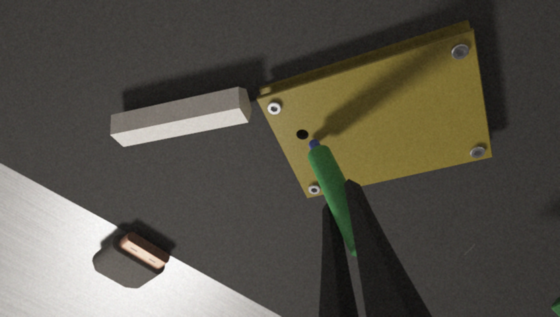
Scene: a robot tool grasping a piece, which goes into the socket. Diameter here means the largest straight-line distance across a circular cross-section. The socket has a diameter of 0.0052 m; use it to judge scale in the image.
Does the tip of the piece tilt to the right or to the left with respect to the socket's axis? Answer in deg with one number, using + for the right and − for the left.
-21
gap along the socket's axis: 1.6 mm
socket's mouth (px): (302, 134)
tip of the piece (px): (313, 143)
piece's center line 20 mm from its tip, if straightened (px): (310, 175)
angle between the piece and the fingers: 15°
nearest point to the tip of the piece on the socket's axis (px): (302, 136)

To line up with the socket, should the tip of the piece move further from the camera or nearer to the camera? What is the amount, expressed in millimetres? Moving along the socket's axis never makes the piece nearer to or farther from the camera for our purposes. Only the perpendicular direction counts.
nearer, 2.6 mm

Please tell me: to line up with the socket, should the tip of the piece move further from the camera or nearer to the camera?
nearer

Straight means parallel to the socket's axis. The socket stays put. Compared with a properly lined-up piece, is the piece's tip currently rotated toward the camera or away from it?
The tip is rotated 2° toward the camera.

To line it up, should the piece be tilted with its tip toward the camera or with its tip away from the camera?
Tilt it 2° with its tip away from the camera.
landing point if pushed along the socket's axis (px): (313, 140)
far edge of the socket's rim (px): (301, 139)
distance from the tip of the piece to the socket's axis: 5.6 mm
